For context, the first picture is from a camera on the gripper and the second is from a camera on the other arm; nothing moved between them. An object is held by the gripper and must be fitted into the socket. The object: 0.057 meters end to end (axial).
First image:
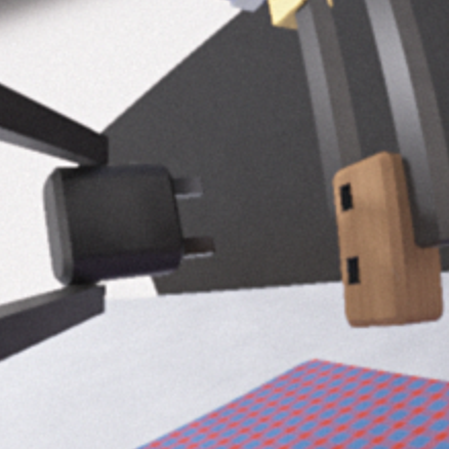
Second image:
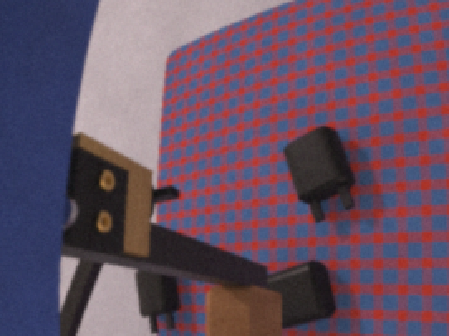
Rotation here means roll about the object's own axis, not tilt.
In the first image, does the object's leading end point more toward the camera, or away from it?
Away
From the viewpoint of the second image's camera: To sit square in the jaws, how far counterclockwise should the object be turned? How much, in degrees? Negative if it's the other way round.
+15
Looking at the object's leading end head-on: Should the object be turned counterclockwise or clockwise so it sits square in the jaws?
Counterclockwise
